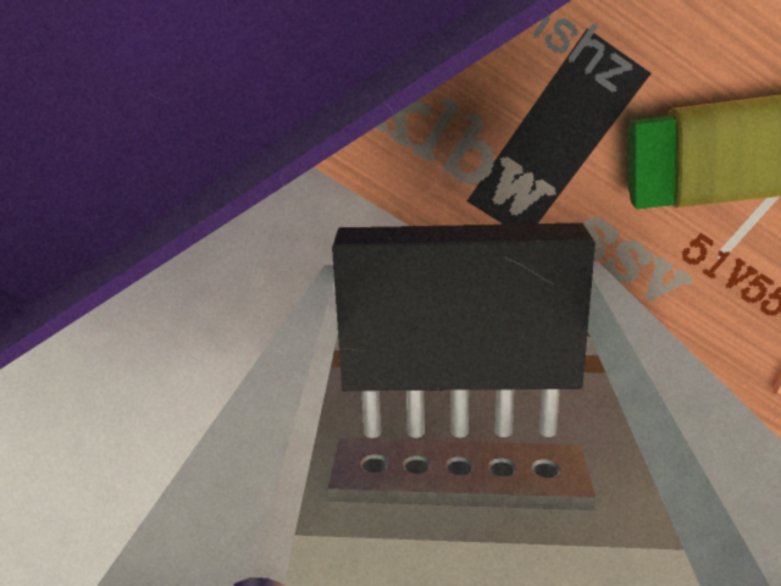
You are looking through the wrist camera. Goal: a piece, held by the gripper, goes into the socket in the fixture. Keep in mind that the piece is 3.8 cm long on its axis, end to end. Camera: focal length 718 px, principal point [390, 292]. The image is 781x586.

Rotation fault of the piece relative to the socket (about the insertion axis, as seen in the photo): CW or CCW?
CCW
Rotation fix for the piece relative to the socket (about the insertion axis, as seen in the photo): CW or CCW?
CW
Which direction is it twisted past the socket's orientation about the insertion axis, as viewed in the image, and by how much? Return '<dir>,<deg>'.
counterclockwise,2
